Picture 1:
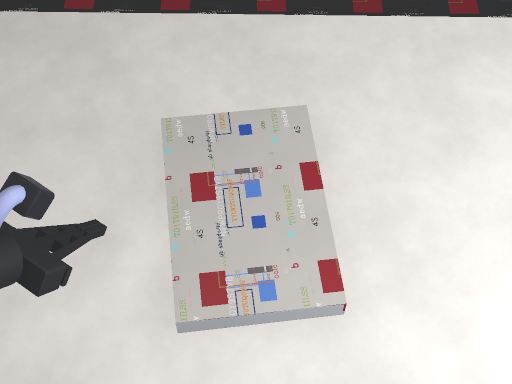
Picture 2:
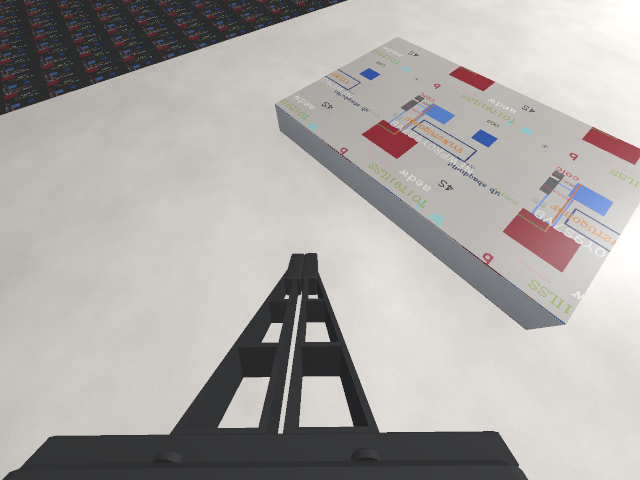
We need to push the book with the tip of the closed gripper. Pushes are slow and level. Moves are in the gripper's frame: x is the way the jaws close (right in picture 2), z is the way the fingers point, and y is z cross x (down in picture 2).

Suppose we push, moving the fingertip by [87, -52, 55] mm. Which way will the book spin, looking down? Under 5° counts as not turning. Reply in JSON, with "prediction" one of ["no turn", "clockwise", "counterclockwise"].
{"prediction": "no turn"}

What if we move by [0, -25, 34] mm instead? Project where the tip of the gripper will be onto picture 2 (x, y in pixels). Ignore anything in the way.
[306, 207]
